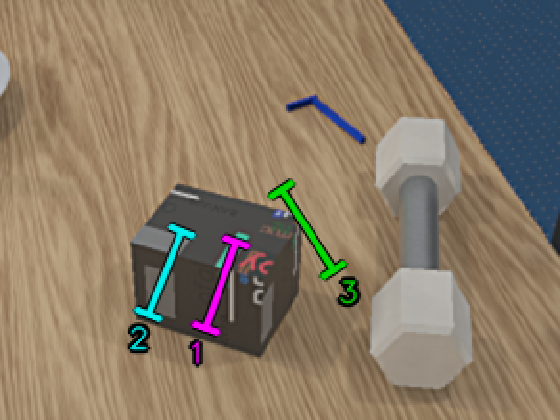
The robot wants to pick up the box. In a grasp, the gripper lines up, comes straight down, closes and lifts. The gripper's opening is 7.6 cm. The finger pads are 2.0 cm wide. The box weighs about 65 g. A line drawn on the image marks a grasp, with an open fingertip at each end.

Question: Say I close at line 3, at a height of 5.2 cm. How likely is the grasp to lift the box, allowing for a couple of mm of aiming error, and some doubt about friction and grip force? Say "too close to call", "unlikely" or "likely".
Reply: unlikely
